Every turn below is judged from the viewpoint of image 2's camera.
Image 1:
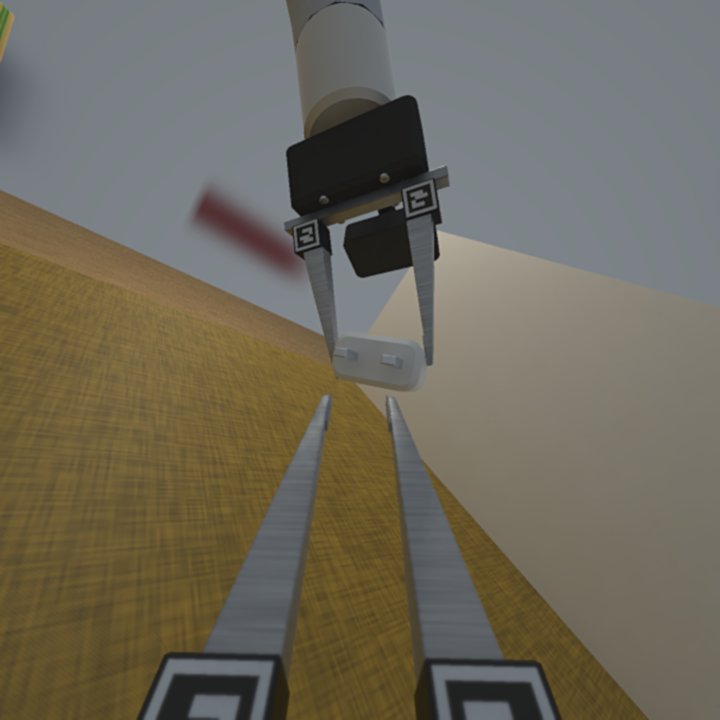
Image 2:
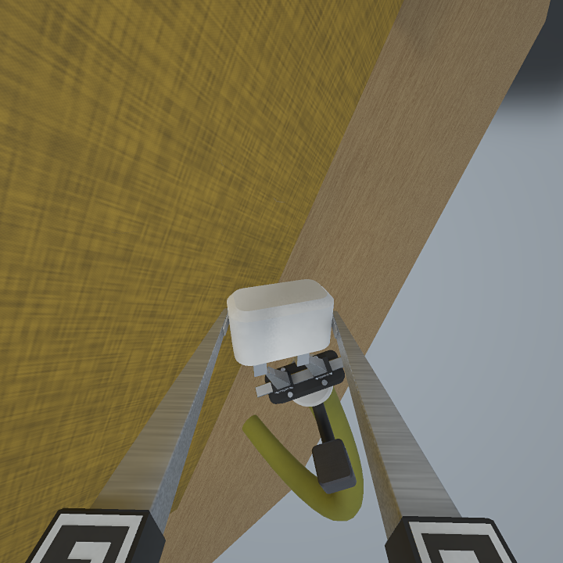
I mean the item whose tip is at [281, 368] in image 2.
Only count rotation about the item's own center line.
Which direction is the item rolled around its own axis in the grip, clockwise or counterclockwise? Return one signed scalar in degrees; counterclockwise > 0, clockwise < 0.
18
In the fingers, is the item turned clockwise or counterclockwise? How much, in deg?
counterclockwise, 18°
